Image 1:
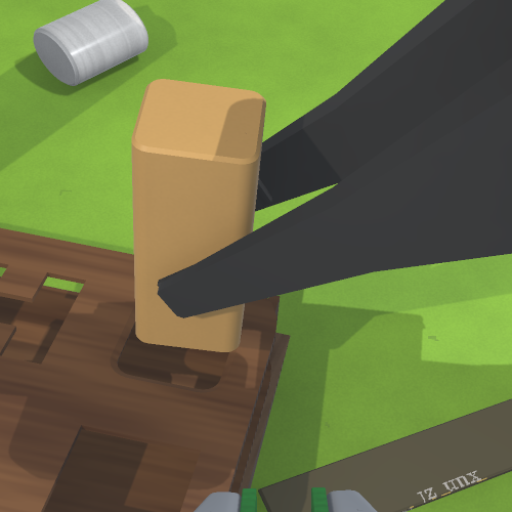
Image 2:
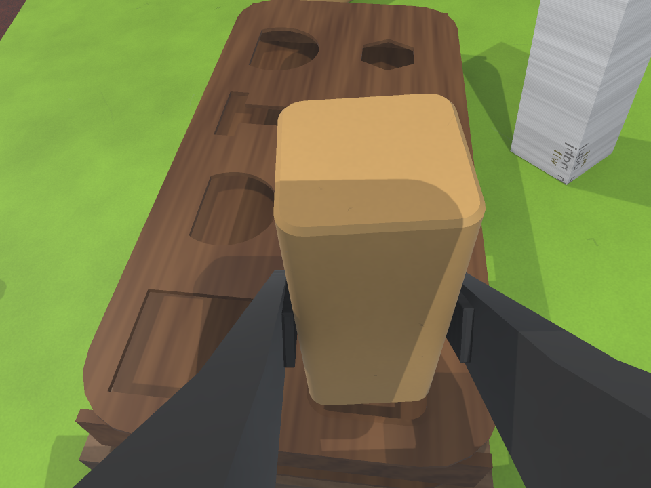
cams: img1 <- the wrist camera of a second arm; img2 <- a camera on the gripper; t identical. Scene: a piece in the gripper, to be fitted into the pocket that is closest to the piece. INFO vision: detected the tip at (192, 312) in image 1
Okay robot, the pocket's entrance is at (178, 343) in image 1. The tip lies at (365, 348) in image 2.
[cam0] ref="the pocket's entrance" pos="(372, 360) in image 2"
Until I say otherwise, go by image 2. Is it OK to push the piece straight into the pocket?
No. Swing the piece's tail end 3° right, pivoting on its tip. Roll it 8° clockwise, as seen from its tail end. Shift the piece 2.0 mm right and 4.4 mm farther from the camera. Then guide it straight in.
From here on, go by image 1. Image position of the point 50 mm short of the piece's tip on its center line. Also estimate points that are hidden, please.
(199, 147)
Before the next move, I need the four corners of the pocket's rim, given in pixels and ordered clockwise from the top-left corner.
(143, 300), (240, 319), (215, 390), (112, 369)
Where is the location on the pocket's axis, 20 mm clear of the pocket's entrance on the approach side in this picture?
(178, 286)
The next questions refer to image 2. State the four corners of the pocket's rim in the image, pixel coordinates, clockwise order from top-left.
(324, 309), (425, 318), (428, 420), (311, 407)
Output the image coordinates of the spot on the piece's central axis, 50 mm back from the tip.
(371, 192)
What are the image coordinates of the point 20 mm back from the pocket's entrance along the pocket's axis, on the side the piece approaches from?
(379, 319)
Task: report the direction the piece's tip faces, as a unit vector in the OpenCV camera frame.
[0.05, 0.61, 0.79]
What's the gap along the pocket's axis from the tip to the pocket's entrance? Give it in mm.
14.5 mm
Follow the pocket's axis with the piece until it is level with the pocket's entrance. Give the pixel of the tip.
(361, 375)
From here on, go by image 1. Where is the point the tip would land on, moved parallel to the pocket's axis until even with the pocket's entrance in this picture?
(191, 352)
